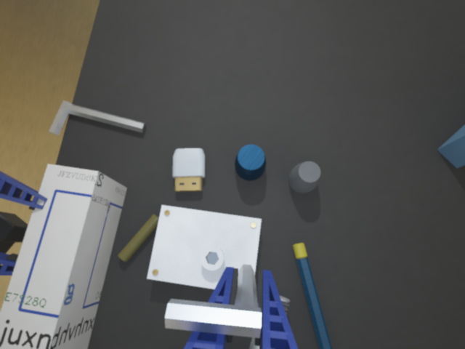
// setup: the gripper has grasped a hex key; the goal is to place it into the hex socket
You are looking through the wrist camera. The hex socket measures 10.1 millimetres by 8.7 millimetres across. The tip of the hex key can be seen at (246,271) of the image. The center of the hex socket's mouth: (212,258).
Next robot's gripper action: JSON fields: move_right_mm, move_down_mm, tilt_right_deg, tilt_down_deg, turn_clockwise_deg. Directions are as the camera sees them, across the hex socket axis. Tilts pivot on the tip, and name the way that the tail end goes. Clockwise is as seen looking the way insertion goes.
{"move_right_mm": -23.8, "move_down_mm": -6.8, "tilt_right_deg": 1, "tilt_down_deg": -9, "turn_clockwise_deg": 3}
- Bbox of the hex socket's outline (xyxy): [205, 251, 218, 264]
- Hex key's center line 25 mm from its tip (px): (246,282)
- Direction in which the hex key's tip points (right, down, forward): [0.05, 0.10, 0.99]
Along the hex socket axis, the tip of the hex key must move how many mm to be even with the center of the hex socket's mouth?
Can't tell exactly when looking along the axis: about 30 to 53 mm. A side view would help.
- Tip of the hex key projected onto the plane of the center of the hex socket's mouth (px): (245,268)
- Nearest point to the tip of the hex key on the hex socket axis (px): (206,259)
